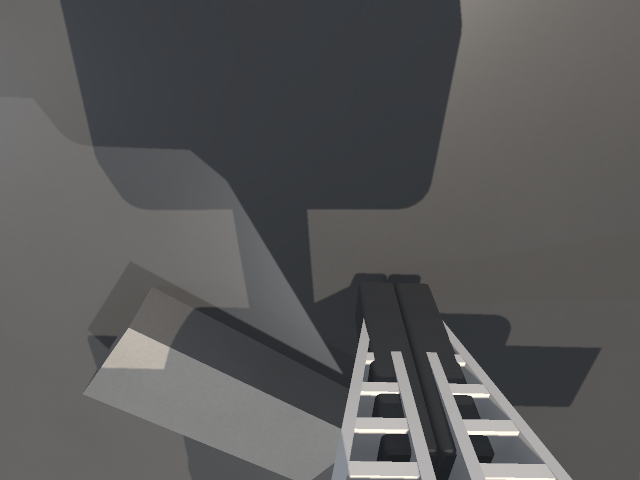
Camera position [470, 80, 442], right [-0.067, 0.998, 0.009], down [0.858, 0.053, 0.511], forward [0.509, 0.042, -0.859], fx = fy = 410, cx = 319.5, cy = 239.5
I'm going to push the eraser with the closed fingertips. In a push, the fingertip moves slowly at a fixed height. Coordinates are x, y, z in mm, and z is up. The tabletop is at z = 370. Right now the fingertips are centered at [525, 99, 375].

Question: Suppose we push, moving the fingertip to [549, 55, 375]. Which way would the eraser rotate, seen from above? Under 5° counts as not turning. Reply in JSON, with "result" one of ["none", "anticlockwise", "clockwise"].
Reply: {"result": "anticlockwise"}
